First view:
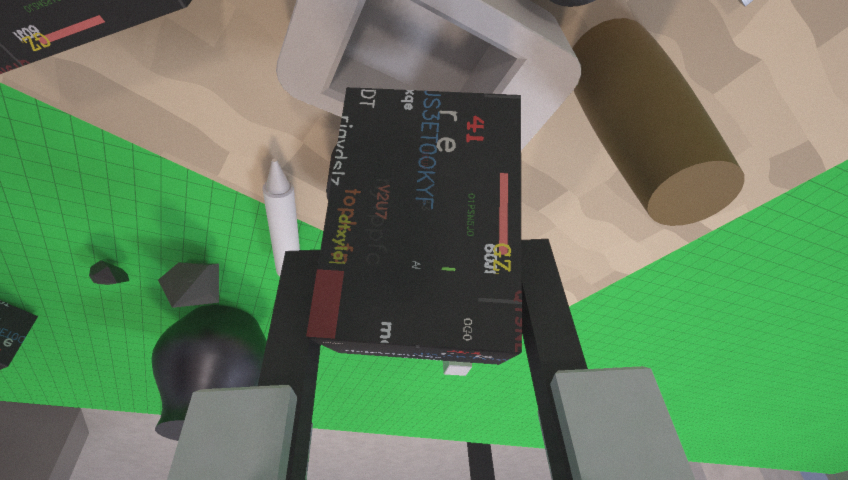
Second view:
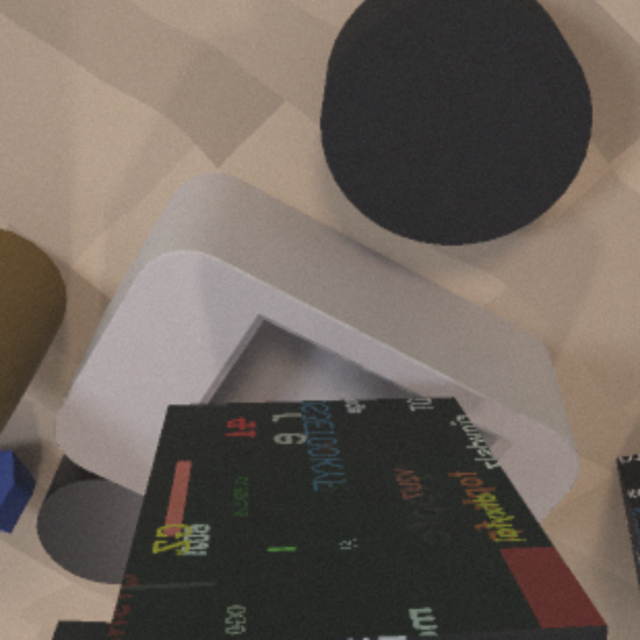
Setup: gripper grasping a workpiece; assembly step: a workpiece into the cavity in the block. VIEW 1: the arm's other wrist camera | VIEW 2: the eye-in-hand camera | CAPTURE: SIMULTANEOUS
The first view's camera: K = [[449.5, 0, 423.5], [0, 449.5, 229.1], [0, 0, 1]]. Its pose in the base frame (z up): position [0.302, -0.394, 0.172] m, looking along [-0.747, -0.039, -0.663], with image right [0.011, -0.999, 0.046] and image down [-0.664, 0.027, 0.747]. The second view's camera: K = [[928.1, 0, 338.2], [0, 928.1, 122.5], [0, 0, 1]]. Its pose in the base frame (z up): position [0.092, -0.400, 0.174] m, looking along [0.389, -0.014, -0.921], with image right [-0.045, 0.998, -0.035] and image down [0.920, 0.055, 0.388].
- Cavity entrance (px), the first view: [421, 76]
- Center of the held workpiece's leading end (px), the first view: [433, 126]
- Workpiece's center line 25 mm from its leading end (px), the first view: [427, 196]
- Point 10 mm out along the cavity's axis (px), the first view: [423, 92]
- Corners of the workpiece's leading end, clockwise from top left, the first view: [346, 86], [521, 94], [502, 158], [365, 151]
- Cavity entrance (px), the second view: [332, 455]
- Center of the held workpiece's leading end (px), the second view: [312, 503]
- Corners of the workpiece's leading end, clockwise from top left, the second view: [168, 404], [453, 396], [452, 598], [168, 612]
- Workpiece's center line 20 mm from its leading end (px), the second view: [321, 560]
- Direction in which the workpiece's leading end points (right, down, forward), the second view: [-0.10, -0.03, 0.99]
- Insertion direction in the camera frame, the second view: [0.03, -0.39, 0.92]
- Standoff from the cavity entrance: 19.1 mm
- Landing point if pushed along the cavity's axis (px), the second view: [318, 427]
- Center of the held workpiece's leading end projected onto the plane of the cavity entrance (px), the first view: [430, 93]

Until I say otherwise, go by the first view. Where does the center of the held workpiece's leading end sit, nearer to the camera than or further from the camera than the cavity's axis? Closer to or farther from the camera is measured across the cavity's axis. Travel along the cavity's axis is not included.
Further

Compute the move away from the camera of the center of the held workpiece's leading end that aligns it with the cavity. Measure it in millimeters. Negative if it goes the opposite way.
-6.9

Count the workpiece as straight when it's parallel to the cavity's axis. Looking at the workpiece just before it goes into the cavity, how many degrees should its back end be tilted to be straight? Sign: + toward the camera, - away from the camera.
+20.6°

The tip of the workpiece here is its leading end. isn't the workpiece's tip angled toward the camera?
yes

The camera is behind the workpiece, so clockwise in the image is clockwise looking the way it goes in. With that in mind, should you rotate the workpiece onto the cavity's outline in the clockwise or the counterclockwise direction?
Rotate it in the clockwise direction.

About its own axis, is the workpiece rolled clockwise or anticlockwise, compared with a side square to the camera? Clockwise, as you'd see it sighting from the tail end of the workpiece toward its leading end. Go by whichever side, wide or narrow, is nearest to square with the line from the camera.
Anticlockwise

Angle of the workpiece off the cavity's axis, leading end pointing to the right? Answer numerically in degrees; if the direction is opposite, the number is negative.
8.3

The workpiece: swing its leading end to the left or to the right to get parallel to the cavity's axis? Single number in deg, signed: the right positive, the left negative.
-8.3

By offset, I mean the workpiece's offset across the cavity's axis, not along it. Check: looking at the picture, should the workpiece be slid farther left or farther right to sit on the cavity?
Farther left

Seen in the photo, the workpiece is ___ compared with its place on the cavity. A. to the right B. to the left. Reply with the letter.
A

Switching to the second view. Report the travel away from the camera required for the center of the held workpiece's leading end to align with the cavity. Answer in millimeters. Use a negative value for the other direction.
6.6
